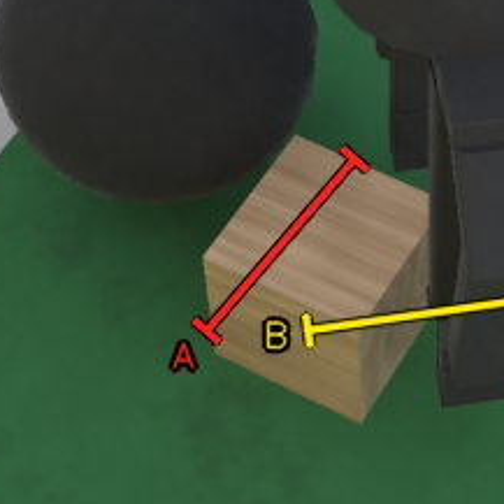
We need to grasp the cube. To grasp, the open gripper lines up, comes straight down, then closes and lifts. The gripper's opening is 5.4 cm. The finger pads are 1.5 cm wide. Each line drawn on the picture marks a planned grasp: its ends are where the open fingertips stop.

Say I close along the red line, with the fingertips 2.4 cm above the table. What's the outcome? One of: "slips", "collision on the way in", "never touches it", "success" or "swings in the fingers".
success
